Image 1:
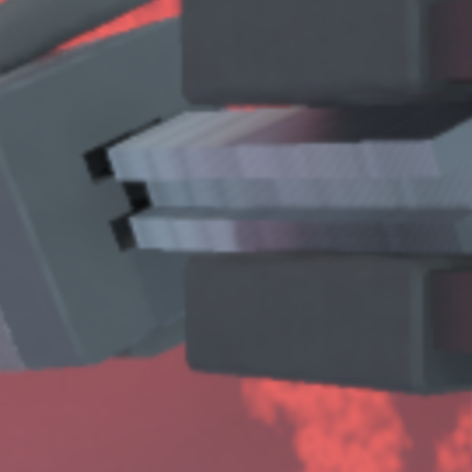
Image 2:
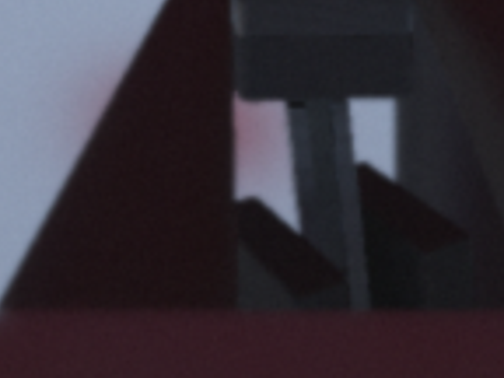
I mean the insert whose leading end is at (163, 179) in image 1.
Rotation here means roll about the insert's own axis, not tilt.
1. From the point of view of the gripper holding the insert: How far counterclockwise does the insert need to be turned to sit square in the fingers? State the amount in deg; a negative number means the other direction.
-20.8
